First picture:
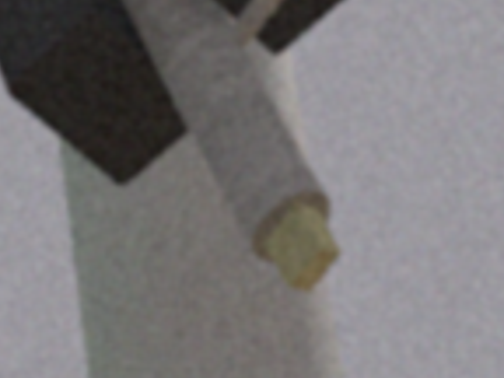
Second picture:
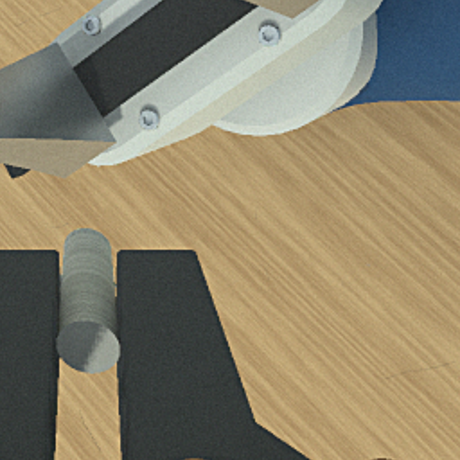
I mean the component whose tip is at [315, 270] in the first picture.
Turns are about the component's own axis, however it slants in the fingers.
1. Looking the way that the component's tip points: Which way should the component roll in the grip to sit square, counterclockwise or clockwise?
counterclockwise
